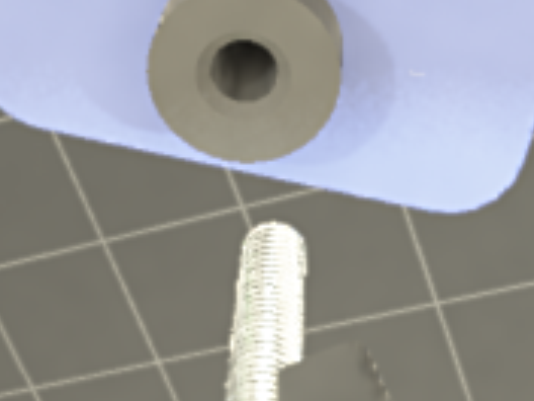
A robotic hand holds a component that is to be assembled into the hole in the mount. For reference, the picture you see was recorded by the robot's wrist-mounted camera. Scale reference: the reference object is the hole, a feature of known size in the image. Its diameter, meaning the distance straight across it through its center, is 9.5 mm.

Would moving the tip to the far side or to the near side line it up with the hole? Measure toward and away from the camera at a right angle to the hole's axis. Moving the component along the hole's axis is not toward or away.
near side
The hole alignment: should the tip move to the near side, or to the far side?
near side
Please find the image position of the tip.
[274, 248]
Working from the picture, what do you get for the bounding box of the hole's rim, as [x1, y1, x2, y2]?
[209, 45, 277, 108]
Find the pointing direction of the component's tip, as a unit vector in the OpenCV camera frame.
[0.05, -0.51, 0.86]
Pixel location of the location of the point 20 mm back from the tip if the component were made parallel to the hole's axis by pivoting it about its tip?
[261, 340]
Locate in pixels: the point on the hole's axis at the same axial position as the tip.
[224, 160]
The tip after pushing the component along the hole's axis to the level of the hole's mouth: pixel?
[286, 157]
